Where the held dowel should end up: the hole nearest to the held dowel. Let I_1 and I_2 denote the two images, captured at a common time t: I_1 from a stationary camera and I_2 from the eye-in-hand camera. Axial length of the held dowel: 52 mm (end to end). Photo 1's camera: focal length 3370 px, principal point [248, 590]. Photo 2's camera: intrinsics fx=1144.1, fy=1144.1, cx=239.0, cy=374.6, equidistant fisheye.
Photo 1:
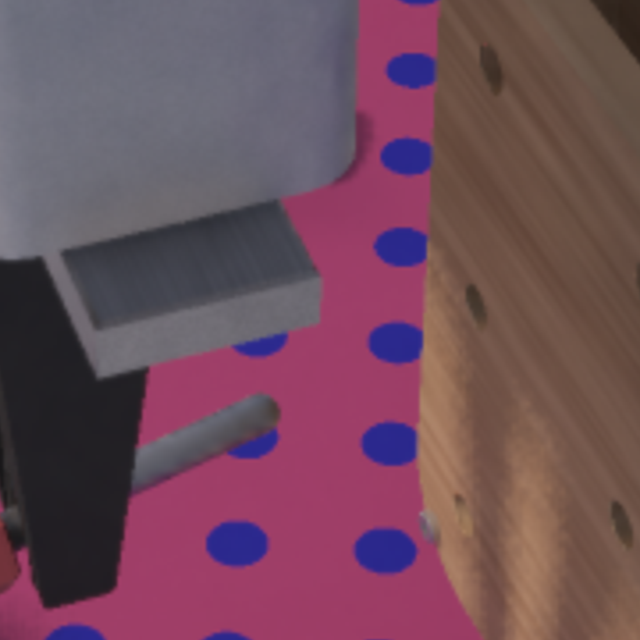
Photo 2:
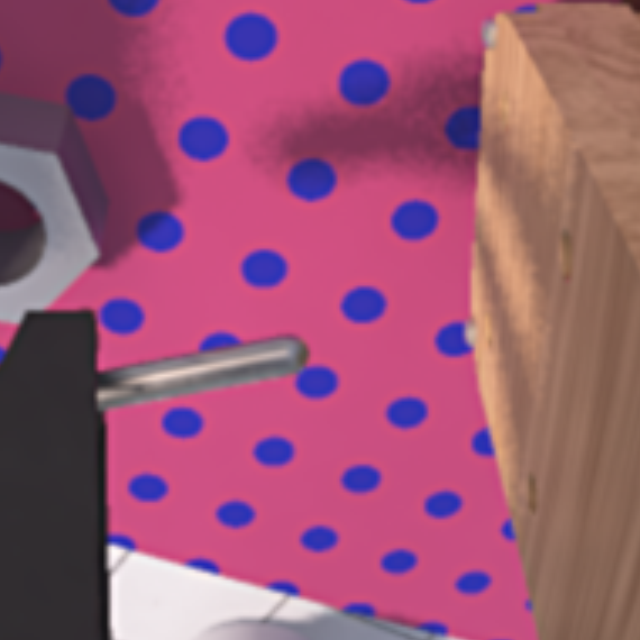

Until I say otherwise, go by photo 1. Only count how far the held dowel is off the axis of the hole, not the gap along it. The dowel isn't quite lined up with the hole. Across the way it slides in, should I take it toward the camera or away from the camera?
away
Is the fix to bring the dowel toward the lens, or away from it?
Away from the lens, 8 mm.
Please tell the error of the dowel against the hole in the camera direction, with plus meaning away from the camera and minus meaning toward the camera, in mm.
-8 mm
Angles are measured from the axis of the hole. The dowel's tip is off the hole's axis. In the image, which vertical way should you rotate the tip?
Down
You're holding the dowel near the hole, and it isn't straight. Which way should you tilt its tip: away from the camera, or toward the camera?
toward
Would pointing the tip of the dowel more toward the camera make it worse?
No
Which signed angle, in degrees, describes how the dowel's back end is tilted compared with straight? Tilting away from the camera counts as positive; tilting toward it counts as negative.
-7.0°
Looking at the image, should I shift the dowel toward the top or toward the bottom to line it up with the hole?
Shift it toward the top of the image.
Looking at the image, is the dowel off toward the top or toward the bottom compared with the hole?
It's off toward the bottom of the image.
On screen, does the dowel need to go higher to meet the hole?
Yes
